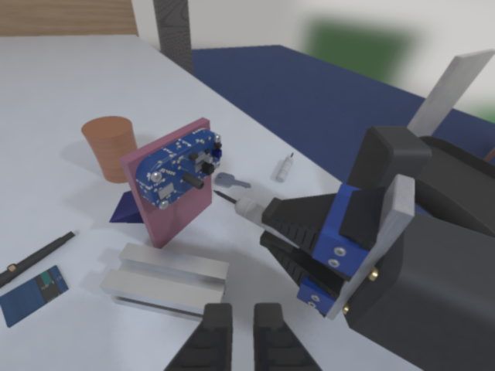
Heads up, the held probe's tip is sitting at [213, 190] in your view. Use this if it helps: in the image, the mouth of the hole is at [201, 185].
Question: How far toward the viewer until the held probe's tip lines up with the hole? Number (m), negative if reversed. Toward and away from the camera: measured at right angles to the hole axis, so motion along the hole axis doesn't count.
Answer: 0.0014
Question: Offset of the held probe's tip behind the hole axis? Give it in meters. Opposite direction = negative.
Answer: 0.0014
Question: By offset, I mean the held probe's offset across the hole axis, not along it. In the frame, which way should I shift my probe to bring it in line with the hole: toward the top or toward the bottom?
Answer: bottom
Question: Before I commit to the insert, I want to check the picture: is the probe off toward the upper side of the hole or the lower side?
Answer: It's off toward the upper side in the picture.
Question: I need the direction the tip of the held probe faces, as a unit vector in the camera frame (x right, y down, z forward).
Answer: [-0.84, -0.41, 0.36]
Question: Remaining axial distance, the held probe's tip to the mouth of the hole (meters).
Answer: 0.0079 m
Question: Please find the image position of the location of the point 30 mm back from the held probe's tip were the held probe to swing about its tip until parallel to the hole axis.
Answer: [252, 213]
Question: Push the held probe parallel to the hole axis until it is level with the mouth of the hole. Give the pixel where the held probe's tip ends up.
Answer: [203, 184]
